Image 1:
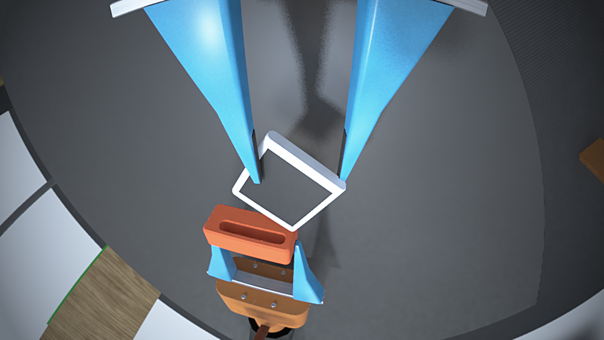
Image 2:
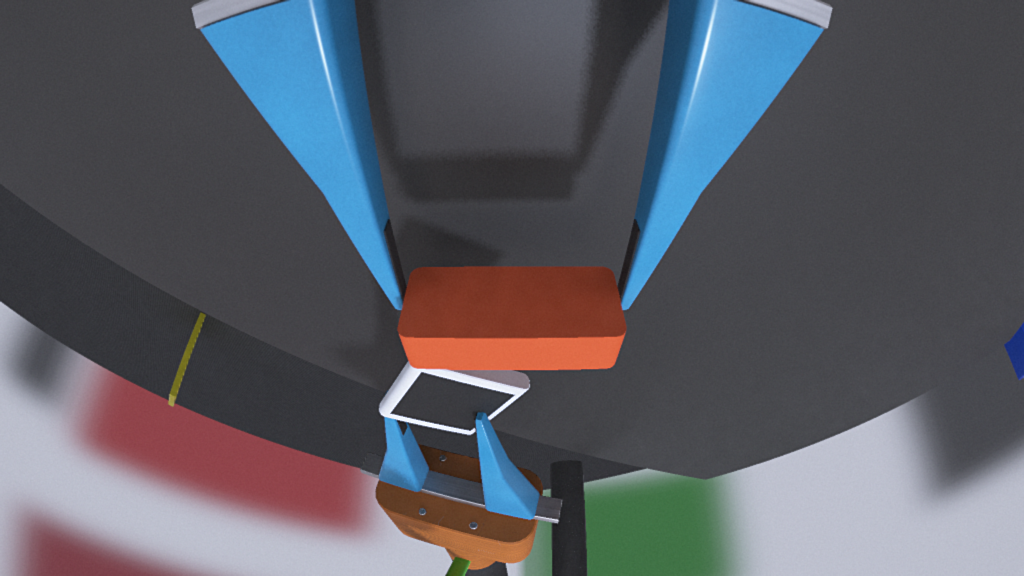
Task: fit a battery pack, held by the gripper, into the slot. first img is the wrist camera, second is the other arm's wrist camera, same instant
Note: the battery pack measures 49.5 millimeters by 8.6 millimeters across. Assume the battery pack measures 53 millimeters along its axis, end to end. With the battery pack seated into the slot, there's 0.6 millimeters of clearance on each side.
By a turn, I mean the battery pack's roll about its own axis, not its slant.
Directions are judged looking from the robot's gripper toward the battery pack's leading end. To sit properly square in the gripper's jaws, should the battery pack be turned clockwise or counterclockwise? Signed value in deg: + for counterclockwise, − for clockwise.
+18.9
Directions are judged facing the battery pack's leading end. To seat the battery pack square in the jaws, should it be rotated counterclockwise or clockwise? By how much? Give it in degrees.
18.9° clockwise
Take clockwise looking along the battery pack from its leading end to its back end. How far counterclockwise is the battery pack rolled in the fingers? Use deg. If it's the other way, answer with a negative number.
+18.9
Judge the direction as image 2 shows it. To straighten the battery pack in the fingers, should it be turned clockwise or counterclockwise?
clockwise
